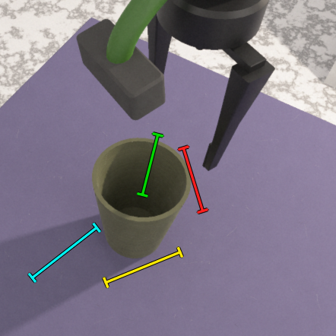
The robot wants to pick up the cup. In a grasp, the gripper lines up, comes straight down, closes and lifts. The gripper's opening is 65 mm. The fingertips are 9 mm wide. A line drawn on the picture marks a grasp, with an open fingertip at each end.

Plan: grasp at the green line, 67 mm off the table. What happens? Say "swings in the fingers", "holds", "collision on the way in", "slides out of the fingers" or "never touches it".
holds
